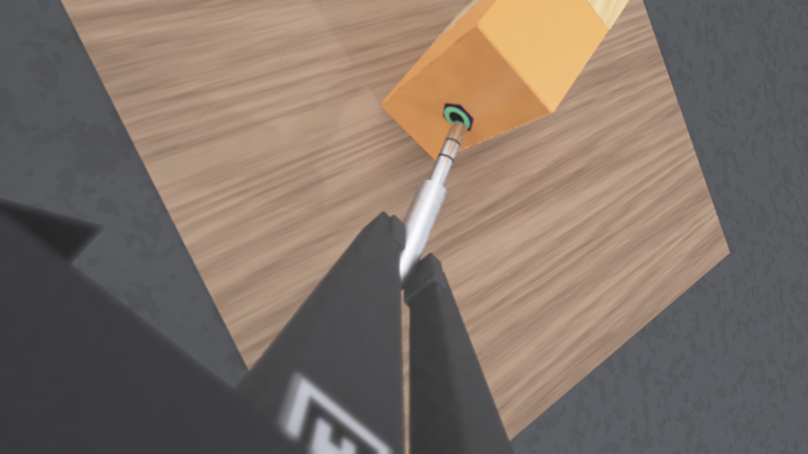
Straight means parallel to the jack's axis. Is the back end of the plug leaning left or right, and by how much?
Right, 12°
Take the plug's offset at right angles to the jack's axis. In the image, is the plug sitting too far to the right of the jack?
Yes
